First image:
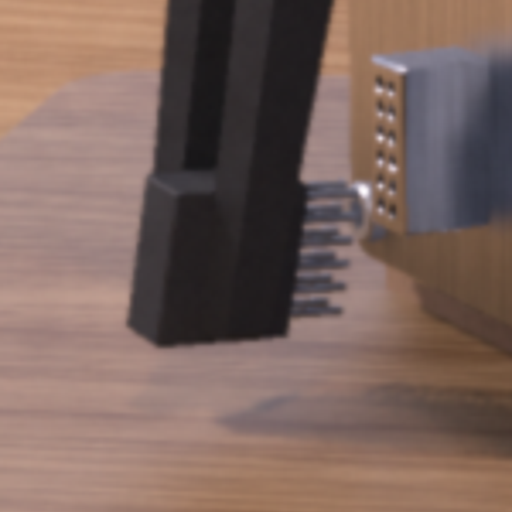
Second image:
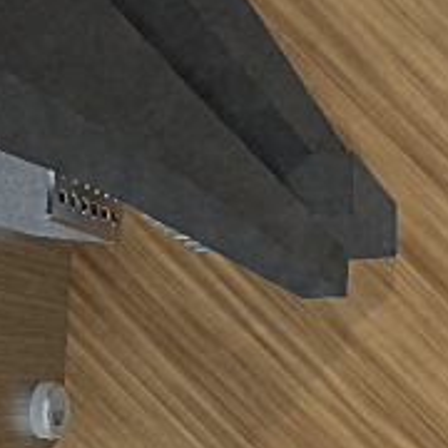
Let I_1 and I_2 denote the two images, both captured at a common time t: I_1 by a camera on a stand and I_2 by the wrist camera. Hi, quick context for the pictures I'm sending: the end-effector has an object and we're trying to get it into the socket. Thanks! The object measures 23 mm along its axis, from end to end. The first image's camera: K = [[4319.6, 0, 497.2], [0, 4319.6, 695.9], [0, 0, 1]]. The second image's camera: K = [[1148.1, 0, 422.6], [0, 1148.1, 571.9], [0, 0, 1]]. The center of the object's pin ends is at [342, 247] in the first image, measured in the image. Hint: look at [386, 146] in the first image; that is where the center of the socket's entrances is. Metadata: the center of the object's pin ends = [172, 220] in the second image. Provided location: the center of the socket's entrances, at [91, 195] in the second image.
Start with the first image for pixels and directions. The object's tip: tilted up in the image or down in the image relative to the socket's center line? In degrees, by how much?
3° down
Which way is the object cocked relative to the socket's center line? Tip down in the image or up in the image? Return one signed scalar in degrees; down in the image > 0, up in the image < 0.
3
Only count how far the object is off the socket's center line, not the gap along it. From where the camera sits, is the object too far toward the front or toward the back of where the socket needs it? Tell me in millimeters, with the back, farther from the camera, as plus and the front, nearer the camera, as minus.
+3.1 mm
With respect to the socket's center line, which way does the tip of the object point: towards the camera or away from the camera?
away
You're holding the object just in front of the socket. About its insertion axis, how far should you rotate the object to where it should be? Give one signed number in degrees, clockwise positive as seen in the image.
-8°
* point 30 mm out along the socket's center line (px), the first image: [116, 181]
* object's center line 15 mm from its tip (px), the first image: [219, 256]
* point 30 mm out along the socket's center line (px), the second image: [383, 225]
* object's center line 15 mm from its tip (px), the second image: [303, 212]
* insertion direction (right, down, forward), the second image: [-0.99, -0.13, 0.11]
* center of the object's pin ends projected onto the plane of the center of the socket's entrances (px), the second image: [128, 216]
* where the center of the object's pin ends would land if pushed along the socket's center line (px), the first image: [385, 241]
